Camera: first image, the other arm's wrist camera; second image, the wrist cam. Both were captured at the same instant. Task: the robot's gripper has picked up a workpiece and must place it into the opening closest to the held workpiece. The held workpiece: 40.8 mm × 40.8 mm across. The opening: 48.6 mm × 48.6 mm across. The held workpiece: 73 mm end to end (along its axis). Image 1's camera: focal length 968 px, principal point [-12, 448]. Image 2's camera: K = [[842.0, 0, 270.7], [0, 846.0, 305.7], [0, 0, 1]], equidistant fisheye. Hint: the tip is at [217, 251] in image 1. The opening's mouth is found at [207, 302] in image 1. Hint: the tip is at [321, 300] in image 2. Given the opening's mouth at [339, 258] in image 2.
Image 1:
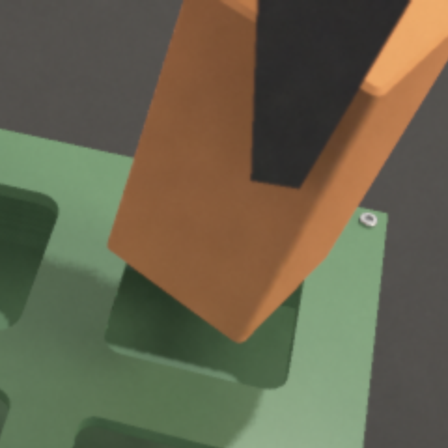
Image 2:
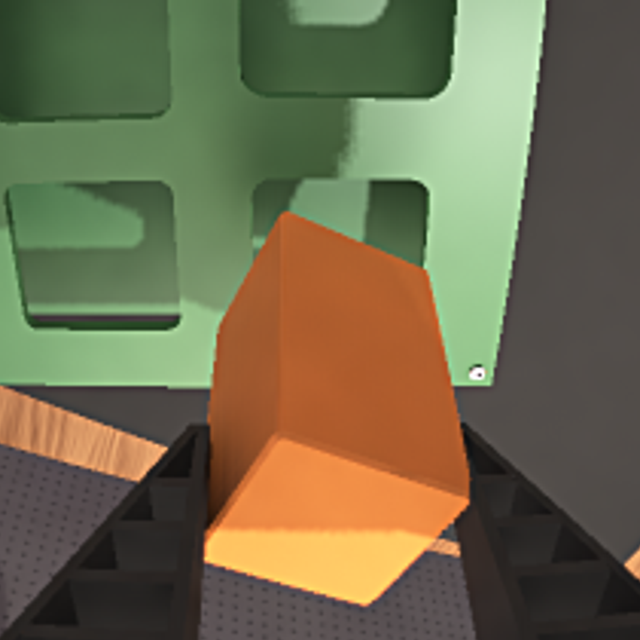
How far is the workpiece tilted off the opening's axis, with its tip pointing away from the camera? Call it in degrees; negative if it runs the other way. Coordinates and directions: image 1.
1

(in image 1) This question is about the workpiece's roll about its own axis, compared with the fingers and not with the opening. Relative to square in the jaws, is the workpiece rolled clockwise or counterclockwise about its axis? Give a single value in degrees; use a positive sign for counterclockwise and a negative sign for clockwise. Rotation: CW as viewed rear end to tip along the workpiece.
-25

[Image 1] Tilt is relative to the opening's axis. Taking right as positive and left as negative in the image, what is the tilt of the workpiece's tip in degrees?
-5°

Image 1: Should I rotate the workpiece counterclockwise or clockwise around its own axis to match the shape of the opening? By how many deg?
counterclockwise, 25 degrees

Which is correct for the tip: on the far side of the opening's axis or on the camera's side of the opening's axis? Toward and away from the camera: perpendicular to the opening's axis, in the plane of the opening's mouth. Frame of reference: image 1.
camera's side
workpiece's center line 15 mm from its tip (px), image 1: [237, 208]
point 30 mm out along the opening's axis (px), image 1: [233, 221]
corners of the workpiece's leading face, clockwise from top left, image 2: [284, 211], [426, 271], [352, 377], [220, 328]
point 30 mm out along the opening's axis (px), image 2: [347, 316]
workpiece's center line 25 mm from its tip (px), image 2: [323, 366]
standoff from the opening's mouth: 25 mm
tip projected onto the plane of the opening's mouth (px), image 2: [316, 253]
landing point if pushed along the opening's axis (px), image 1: [196, 318]

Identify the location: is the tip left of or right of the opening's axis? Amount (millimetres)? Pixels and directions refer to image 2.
left, 6 mm

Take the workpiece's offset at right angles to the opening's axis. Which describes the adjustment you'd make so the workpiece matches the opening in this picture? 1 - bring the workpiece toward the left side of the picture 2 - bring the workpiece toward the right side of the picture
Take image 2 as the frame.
2
